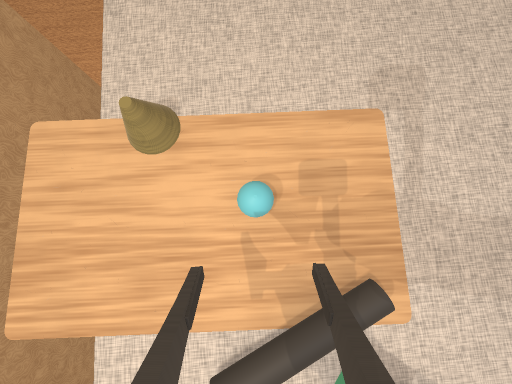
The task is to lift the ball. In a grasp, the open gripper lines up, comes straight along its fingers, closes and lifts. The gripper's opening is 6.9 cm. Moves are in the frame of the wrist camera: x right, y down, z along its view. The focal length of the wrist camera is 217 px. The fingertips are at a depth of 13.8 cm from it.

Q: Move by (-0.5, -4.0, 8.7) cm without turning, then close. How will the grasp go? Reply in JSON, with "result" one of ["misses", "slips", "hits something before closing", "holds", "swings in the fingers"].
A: {"result": "holds"}

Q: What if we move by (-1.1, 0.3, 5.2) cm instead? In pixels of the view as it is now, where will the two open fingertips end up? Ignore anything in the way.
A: (205, 252) and (284, 250)

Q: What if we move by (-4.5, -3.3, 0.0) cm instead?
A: (133, 219) and (242, 216)
